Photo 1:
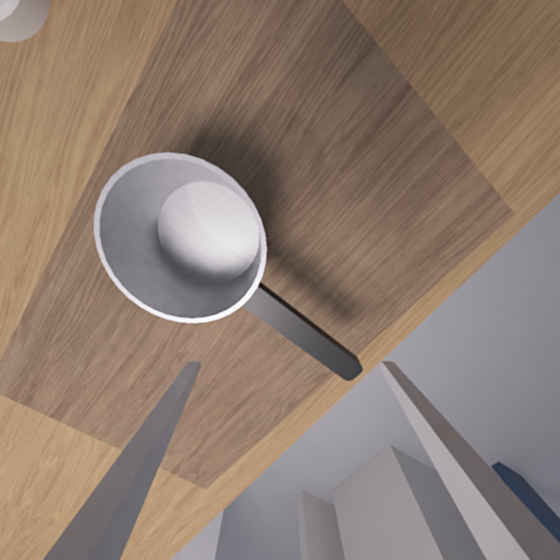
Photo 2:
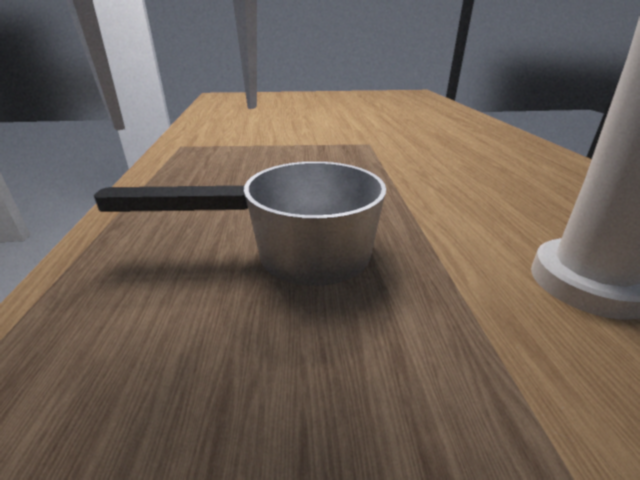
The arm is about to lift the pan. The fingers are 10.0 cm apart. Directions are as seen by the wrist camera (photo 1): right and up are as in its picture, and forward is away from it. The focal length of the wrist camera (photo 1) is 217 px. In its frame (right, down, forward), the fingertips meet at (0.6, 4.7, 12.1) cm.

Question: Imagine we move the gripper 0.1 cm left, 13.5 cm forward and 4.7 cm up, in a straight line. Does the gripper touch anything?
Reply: Yes.

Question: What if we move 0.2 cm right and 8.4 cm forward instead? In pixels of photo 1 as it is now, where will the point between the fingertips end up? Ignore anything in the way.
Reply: (288, 329)

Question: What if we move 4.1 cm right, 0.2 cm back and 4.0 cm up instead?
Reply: (365, 291)
